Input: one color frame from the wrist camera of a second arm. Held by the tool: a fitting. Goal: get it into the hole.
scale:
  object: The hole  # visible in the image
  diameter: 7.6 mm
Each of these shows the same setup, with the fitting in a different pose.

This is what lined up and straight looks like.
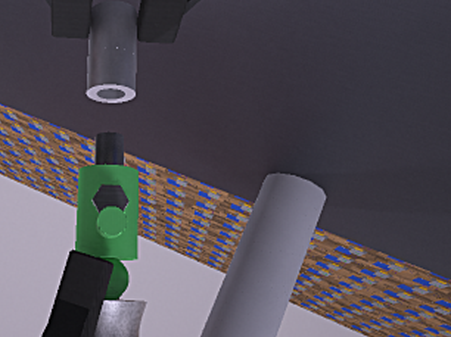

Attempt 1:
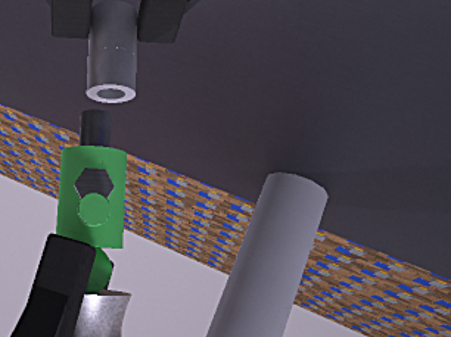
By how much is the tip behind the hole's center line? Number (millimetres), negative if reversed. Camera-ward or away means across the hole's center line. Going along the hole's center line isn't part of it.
-12

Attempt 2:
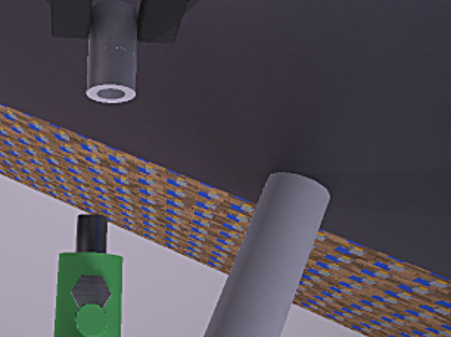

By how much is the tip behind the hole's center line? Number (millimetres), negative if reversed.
-2

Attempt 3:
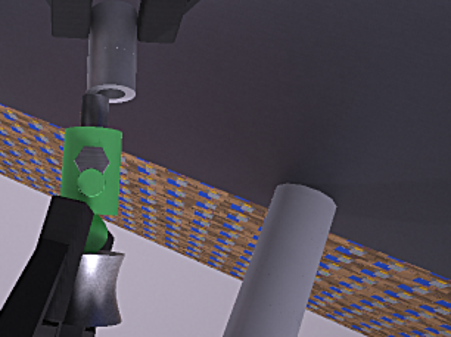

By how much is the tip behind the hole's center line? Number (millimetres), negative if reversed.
+1

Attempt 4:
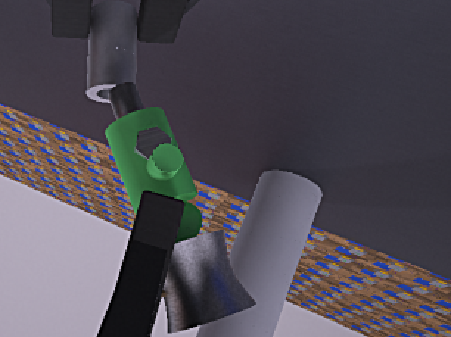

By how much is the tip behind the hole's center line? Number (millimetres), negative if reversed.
-7

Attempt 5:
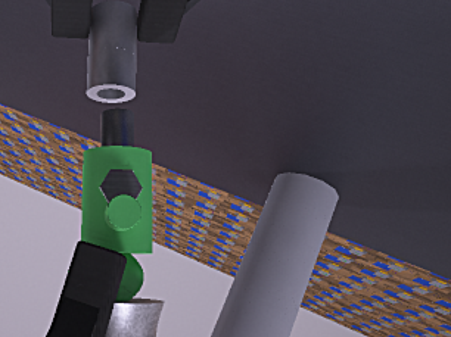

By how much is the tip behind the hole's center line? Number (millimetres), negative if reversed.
-17

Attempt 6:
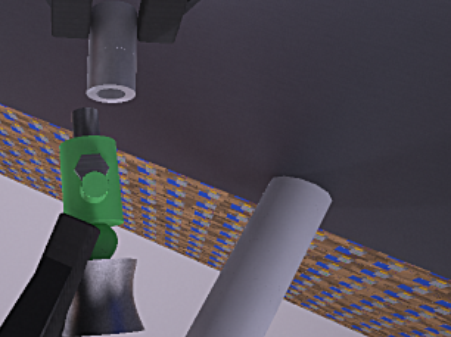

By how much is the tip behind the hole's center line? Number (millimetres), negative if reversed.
+5

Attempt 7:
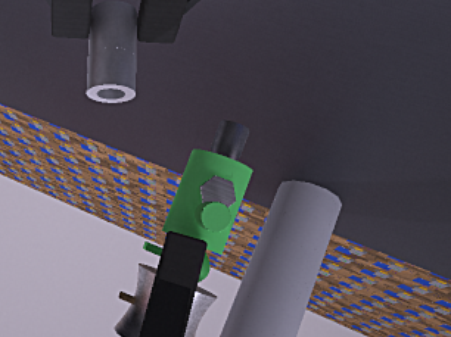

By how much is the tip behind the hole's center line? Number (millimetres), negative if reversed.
0
